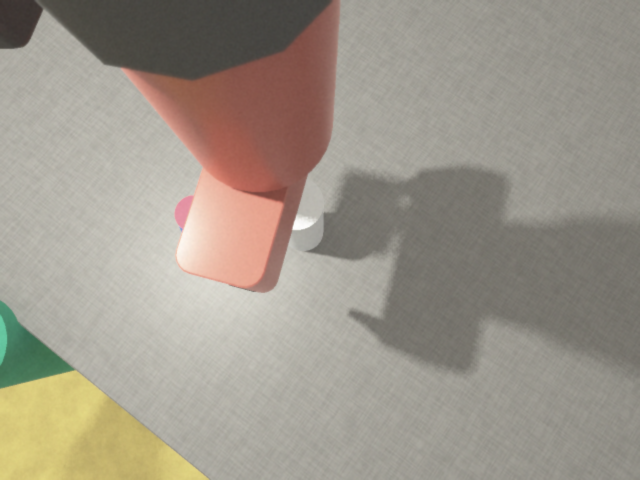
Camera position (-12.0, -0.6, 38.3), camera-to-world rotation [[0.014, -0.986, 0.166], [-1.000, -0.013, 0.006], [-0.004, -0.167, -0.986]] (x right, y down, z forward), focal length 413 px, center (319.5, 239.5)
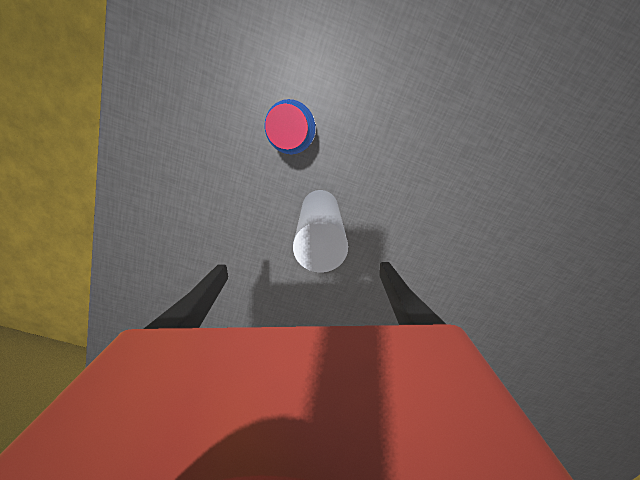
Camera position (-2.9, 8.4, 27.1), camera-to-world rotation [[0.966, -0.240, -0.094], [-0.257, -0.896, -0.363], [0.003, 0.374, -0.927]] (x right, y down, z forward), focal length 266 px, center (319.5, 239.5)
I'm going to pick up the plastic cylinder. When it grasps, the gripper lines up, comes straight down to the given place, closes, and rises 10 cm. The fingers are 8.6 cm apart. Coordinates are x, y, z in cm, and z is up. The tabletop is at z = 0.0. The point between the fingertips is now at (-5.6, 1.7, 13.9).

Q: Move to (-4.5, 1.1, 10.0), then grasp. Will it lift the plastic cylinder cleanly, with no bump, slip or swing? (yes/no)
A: yes

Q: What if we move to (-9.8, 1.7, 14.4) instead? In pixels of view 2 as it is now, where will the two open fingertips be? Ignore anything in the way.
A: (153, 293) and (307, 291)

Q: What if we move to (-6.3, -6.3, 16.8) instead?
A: (253, 418) and (403, 416)

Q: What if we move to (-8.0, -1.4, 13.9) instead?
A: (210, 323) and (350, 321)

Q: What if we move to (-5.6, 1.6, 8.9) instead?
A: (249, 239) and (365, 237)

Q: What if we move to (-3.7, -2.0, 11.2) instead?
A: (284, 290) and (407, 288)

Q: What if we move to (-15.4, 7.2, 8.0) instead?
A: (98, 197) and (216, 195)

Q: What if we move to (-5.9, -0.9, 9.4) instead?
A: (254, 272) and (368, 270)

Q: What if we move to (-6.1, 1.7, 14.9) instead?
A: (211, 283) and (374, 281)
